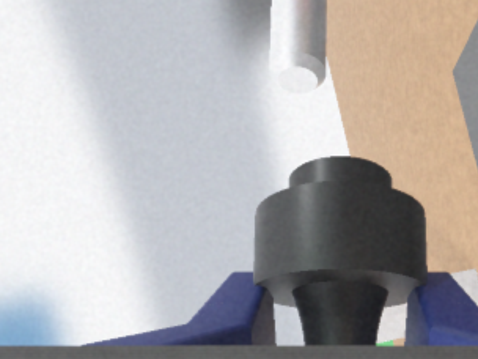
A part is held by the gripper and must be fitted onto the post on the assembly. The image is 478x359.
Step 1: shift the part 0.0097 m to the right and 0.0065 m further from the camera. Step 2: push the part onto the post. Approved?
No. That move goes the wrong way. Shift the part 0.0097 m to the left and 0.0065 m further from the camera. Then push it straight on.
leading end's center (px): [340, 182]
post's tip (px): [297, 80]
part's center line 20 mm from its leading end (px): [340, 275]
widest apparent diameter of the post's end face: 40 px
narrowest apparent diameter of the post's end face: 27 px
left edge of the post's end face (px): [277, 80]
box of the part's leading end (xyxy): [288, 155, 391, 204]
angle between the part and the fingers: 55 deg

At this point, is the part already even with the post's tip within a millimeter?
no
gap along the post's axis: 0.0280 m
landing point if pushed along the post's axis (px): [341, 62]
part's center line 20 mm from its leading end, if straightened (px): [339, 275]
